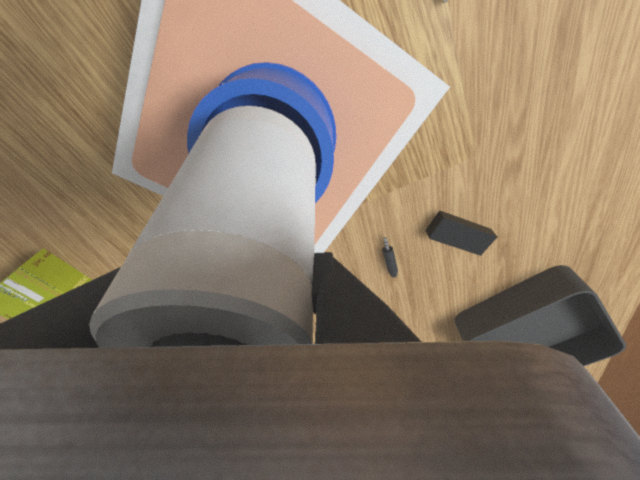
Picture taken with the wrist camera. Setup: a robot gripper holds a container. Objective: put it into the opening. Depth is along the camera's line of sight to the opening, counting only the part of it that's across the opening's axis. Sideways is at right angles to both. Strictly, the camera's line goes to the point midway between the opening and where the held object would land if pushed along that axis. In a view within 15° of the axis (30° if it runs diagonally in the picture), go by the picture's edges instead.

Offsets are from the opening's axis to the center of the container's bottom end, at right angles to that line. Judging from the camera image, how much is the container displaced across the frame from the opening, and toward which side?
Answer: 0.7 mm toward the left

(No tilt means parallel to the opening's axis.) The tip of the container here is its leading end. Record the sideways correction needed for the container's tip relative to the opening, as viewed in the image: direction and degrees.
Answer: Right, 5.6°

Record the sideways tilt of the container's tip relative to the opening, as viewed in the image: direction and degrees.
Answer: Left, 5.6°

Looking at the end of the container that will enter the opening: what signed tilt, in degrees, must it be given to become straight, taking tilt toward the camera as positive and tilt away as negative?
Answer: -7.4°

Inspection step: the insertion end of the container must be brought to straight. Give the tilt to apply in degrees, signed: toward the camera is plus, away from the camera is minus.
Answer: -7.4°
